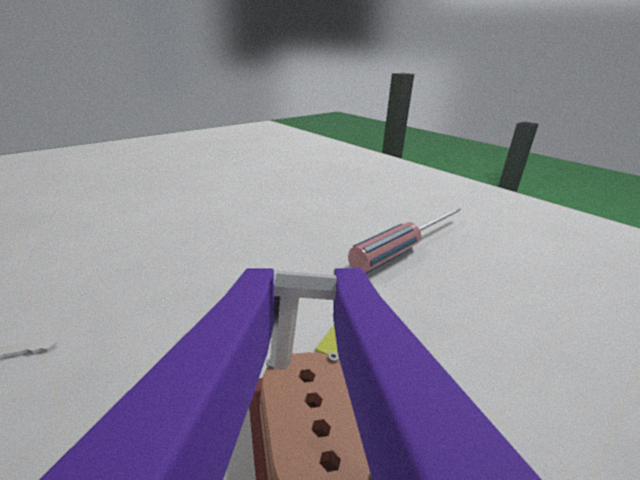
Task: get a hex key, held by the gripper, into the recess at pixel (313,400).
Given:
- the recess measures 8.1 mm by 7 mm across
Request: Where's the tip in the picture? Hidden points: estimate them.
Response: (280, 362)
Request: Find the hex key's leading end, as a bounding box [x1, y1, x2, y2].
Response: [271, 355, 289, 369]
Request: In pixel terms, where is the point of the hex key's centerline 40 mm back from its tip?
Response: (288, 283)
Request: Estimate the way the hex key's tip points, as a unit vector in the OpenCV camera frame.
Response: [-0.11, 0.80, 0.60]
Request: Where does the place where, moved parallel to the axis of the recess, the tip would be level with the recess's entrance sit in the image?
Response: (275, 403)
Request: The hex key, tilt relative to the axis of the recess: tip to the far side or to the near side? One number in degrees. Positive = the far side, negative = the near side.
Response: 9
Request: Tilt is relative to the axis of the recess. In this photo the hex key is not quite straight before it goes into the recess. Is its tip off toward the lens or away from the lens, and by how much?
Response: Away from the lens, 9°
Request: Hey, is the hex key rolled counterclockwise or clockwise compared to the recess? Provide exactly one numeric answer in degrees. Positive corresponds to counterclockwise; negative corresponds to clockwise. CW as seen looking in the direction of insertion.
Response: -12
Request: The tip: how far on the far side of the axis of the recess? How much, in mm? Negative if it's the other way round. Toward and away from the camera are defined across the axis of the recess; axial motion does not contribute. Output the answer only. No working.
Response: -4.4
